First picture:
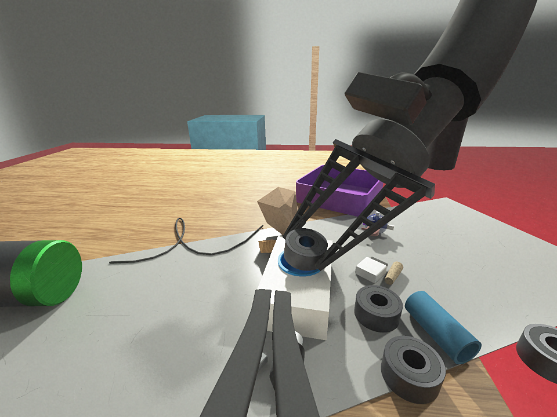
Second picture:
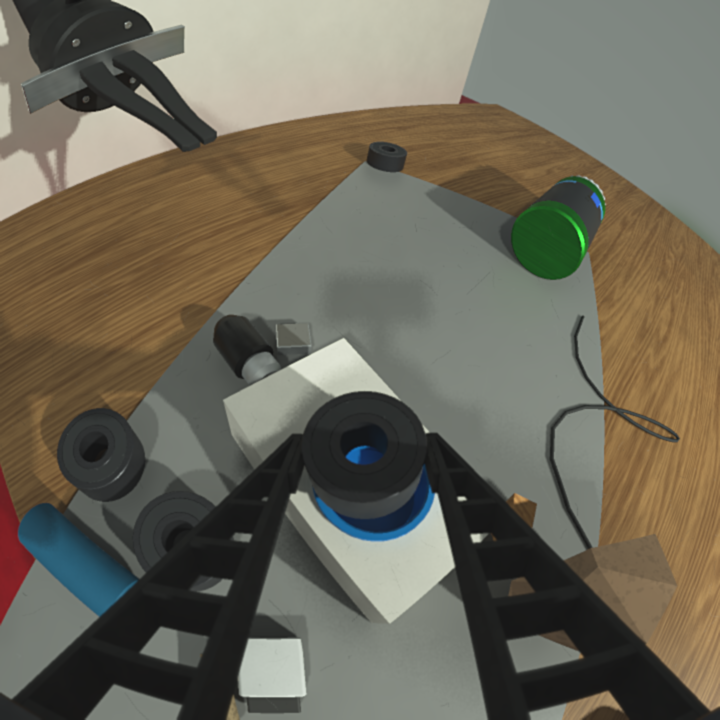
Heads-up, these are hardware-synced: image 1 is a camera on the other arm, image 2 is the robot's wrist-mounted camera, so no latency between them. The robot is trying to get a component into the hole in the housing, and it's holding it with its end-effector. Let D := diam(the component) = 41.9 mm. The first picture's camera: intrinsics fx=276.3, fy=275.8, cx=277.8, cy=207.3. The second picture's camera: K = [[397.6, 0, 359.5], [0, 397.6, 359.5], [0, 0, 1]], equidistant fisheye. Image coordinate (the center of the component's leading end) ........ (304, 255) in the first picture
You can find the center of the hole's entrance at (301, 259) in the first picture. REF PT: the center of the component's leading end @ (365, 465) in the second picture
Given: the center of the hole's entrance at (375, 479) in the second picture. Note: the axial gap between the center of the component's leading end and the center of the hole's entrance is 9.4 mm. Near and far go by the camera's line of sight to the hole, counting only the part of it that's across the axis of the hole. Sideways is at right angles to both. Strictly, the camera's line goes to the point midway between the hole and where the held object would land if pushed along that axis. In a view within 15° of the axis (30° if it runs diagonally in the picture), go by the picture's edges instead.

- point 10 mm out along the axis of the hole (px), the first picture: (301, 251)
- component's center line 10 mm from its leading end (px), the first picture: (305, 248)
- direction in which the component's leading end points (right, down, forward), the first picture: [-0.09, 0.82, 0.57]
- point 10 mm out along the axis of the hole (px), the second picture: (381, 469)
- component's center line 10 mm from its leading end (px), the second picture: (364, 453)
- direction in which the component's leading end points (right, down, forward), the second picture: [0.03, 0.62, 0.78]
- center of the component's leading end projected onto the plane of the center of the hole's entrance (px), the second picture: (360, 473)
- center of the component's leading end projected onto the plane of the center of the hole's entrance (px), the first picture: (303, 262)
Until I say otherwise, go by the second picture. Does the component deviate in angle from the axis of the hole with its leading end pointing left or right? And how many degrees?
10.6° right
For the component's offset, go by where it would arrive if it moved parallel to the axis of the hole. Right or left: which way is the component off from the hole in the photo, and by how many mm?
Left, 6.1 mm
